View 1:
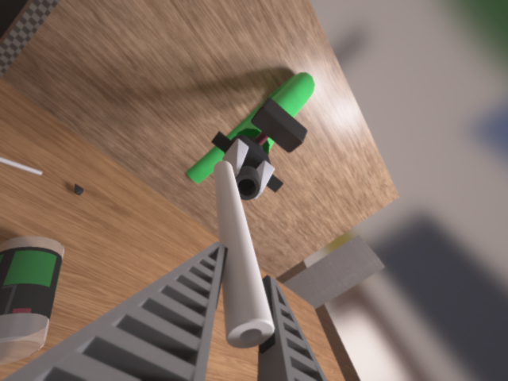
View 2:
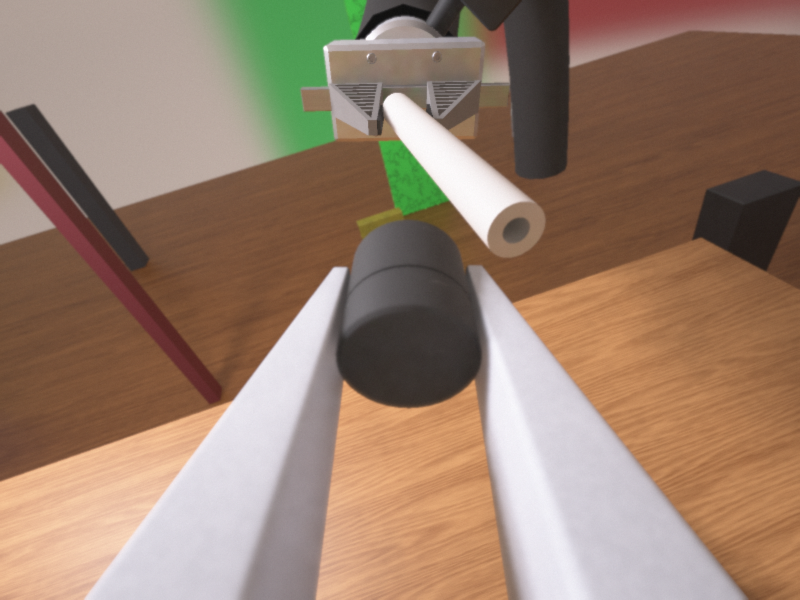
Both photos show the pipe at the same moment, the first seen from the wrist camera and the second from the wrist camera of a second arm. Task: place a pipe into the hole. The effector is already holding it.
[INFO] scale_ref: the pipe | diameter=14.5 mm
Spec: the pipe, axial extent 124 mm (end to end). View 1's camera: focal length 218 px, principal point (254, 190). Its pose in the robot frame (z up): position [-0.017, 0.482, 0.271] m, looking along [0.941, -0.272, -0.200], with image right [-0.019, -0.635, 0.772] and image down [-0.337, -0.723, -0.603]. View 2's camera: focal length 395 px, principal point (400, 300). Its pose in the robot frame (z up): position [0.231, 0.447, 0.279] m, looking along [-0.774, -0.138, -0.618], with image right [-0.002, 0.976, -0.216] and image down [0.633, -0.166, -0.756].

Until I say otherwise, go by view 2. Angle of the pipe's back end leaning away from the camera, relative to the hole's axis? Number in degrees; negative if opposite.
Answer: -4
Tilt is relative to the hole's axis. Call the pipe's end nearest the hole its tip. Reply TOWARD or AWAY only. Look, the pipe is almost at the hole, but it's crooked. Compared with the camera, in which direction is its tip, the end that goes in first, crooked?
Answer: AWAY
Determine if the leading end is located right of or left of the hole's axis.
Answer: right
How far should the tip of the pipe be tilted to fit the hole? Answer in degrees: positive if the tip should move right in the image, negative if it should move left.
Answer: -13°
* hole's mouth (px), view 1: (246, 187)
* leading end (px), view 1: (222, 169)
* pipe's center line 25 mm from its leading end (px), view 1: (225, 183)
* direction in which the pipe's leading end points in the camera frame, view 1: [-0.19, -0.48, 0.86]
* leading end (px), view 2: (516, 230)
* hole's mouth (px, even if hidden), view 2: (407, 268)
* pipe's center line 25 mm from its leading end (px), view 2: (475, 189)
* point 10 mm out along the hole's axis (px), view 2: (407, 245)
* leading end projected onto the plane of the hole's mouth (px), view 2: (526, 253)
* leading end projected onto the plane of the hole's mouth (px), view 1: (224, 166)
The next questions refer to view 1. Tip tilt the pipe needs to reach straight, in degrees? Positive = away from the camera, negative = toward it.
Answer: +5°
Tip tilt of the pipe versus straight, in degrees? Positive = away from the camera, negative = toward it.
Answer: -5°
